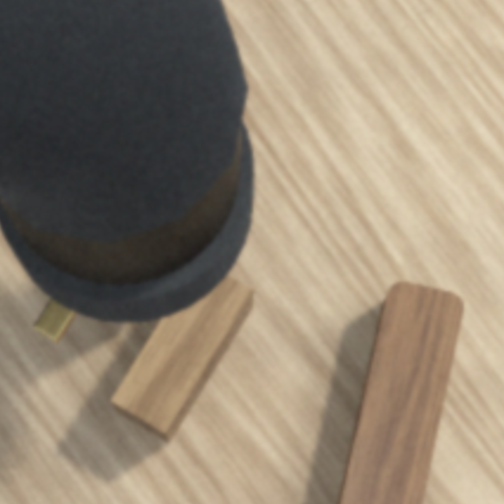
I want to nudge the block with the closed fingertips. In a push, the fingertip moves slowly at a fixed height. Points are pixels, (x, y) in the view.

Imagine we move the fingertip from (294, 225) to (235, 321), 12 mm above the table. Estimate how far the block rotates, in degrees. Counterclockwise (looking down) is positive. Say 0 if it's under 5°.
-9
